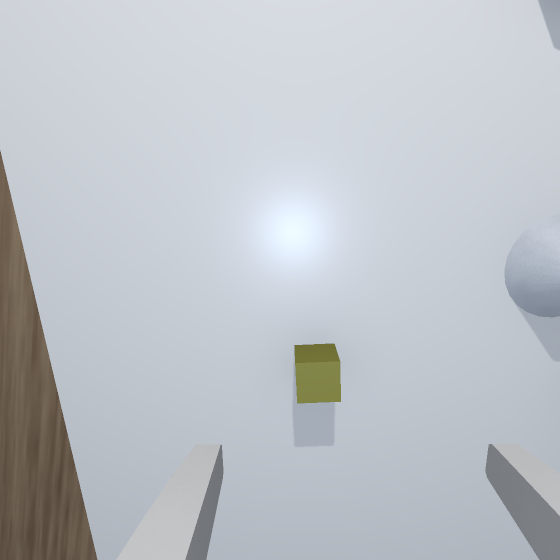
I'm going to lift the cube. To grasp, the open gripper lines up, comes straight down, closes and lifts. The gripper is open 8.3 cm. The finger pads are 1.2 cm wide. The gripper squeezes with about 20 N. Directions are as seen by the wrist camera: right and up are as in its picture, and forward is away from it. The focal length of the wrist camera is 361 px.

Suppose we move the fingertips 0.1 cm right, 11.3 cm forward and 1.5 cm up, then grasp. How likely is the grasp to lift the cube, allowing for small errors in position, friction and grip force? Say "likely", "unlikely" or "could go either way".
could go either way

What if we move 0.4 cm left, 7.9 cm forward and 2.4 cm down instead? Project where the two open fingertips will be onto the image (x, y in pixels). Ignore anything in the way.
[238, 429] and [394, 429]

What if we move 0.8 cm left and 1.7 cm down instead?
[198, 511] and [462, 512]

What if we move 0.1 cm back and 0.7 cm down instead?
[221, 481] and [489, 481]
